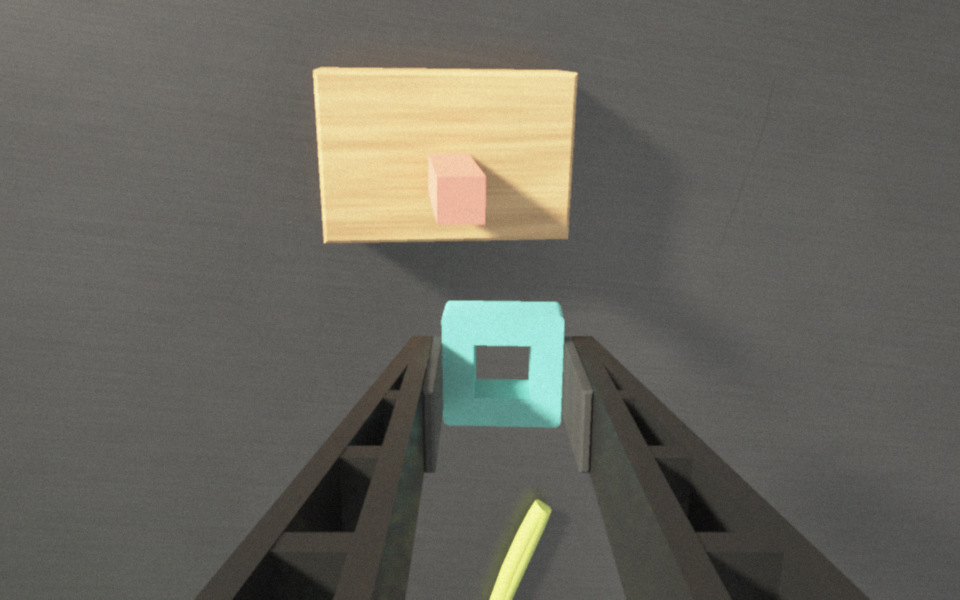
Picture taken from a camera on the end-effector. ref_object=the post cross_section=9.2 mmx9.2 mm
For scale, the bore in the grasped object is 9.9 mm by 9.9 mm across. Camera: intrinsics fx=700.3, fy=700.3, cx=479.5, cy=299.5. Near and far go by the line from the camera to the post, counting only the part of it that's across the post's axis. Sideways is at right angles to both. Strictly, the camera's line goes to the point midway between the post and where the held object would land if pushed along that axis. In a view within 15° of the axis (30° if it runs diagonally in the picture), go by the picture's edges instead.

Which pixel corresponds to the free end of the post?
[461, 200]
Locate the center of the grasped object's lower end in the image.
[502, 354]
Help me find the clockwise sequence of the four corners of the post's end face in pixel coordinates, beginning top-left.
[436, 176], [485, 176], [484, 224], [437, 224]
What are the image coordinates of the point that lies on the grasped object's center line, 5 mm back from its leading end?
[502, 364]
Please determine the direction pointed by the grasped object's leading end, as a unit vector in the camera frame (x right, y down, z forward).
[0.04, -0.29, 0.96]
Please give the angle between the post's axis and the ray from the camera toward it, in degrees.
13°
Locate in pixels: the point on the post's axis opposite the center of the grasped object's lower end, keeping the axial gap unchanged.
[469, 217]
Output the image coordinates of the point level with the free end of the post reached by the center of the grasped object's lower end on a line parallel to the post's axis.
[492, 326]
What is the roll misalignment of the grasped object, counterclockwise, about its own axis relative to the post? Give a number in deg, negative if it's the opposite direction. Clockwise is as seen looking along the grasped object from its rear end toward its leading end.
+1
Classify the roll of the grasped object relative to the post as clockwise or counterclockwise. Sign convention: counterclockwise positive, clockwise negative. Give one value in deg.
+1
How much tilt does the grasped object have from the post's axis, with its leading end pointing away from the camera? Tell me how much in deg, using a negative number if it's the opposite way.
+6
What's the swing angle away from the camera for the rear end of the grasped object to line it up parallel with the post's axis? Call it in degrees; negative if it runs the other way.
+6
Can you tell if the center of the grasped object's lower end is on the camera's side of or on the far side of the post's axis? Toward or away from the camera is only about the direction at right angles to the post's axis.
far side
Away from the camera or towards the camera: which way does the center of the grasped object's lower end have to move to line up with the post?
towards
